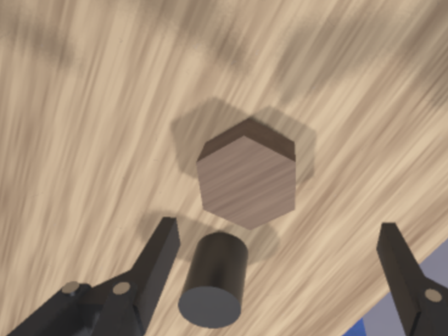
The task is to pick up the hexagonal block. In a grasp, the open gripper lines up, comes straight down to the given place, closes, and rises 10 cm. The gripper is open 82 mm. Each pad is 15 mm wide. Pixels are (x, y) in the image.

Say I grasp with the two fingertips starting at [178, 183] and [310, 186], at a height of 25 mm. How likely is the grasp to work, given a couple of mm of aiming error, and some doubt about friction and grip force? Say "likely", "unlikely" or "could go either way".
likely
